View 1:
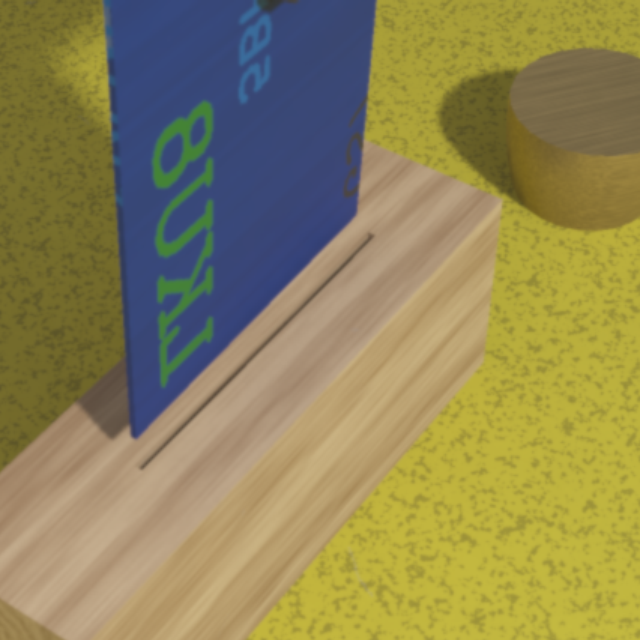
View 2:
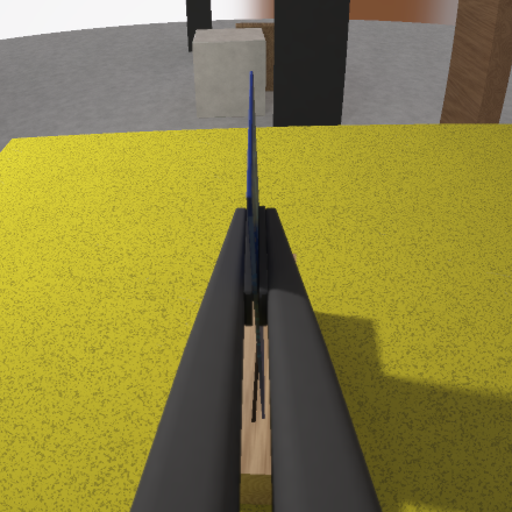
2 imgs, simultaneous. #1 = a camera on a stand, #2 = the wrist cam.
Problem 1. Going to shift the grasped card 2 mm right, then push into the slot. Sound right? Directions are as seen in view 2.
Not yet. That move goes the wrong way. Swing the grasped card's back end 3° away from the camera, pivoting on its leading end. Roll it 3° clockwise, as seen from its back end. Shift the grasped card 2 mm left. Then slide it straight in.
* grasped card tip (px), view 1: [252, 318]
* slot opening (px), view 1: [263, 342]
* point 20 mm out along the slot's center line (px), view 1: [258, 234]
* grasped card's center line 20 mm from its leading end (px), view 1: [255, 204]
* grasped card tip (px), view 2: [262, 347]
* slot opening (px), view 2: [257, 353]
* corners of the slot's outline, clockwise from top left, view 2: [258, 298], [262, 298], [255, 419], [251, 419]
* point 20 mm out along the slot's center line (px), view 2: [257, 317]
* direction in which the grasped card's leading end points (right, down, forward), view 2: [0.04, 0.83, 0.55]
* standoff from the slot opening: 4 mm
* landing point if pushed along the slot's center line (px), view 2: [262, 353]
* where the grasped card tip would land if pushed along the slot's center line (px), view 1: [253, 337]
